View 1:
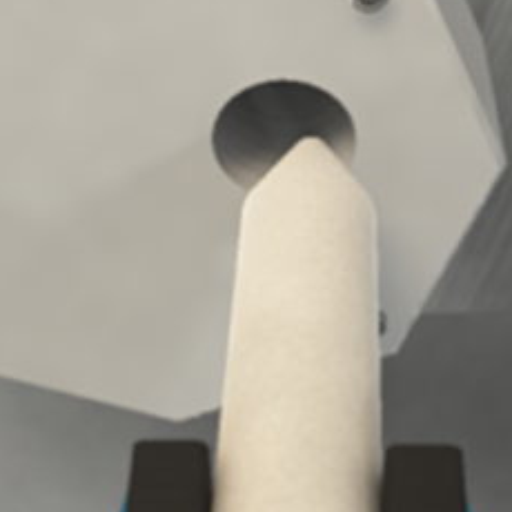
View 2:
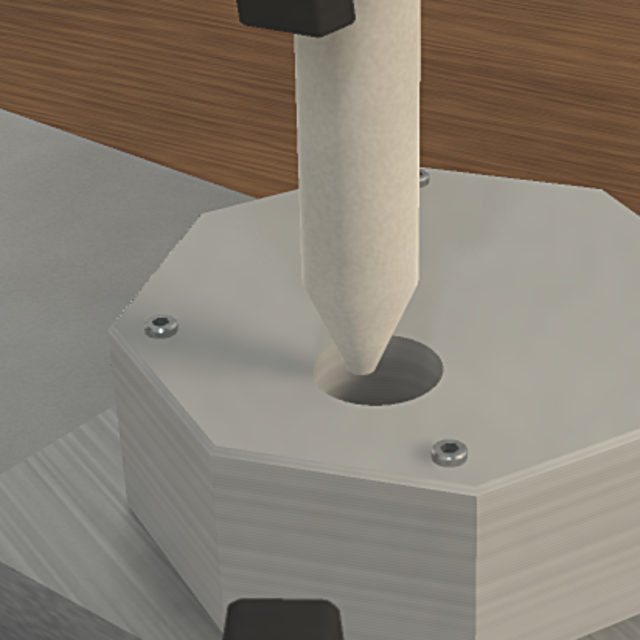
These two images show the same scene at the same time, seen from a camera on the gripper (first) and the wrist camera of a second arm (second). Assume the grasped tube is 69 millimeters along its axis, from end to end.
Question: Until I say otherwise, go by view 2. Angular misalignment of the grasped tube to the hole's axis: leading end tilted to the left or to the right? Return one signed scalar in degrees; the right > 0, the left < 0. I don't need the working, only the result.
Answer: -1
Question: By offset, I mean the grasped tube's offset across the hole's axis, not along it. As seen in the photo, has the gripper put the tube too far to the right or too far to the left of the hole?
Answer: It has put it too far to the left.
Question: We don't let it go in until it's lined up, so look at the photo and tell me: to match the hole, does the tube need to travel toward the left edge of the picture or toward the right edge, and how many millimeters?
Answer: Toward the right edge, 2.3 mm
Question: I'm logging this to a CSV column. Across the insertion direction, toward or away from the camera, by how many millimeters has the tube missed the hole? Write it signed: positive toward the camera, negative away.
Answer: 2.7
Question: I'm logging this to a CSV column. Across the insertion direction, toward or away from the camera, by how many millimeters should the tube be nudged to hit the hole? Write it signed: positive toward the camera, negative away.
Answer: -2.7
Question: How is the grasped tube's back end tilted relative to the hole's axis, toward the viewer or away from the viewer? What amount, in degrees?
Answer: Away, 1°
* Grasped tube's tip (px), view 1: (311, 150)
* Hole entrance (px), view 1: (284, 141)
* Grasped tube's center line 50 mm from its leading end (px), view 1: (299, 449)
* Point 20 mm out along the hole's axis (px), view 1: (281, 240)
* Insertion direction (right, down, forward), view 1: [0.03, -0.65, 0.76]
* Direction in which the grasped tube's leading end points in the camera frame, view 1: [0.05, -0.65, 0.75]
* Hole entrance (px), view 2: (377, 369)
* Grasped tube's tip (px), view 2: (361, 367)
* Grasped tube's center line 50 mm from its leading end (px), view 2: (357, 30)
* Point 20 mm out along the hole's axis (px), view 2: (374, 245)
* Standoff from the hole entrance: 2.1 mm
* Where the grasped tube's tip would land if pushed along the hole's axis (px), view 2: (361, 380)
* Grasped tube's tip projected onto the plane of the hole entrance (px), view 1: (311, 140)
